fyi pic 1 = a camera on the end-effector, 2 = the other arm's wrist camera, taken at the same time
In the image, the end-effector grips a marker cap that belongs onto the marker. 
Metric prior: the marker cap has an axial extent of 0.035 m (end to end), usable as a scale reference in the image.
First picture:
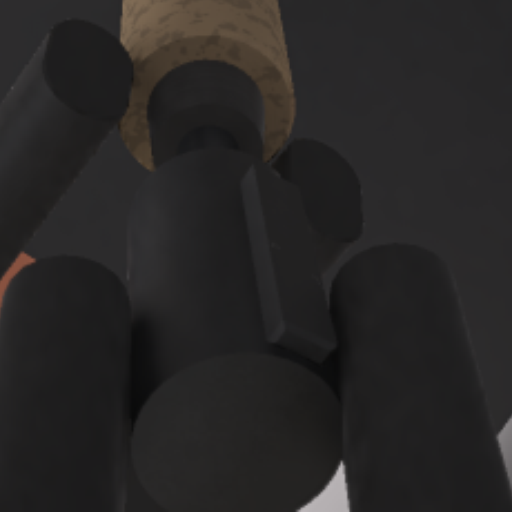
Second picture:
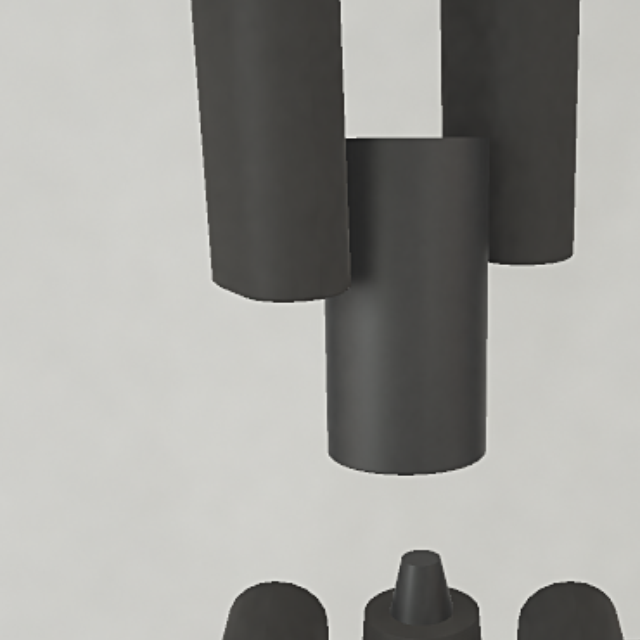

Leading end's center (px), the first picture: [212, 221]
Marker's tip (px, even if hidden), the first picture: [209, 182]
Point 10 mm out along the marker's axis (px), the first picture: [212, 231]
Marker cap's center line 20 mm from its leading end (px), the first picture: [226, 333]
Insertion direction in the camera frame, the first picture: [-0.06, -0.40, 0.91]
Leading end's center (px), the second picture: [407, 452]
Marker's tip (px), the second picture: [421, 557]
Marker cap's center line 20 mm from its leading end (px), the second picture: [406, 279]
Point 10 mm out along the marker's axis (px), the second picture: [420, 477]
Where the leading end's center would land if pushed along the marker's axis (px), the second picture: [408, 549]
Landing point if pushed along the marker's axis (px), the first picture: [209, 162]
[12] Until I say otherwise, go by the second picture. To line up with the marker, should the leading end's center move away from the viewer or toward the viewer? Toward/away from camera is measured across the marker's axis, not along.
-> Toward
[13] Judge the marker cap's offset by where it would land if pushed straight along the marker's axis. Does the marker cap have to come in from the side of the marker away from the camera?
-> Yes
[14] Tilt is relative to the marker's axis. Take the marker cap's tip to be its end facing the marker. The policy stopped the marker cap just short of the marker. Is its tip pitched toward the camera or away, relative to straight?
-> Its tip is pitched toward the camera.
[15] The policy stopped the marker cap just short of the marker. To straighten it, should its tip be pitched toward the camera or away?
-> Its tip should be pitched away from the camera.
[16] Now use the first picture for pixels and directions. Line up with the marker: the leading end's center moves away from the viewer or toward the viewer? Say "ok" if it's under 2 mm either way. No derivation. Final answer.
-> Away
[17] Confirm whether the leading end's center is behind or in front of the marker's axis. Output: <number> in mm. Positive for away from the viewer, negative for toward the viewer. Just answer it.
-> -2.7
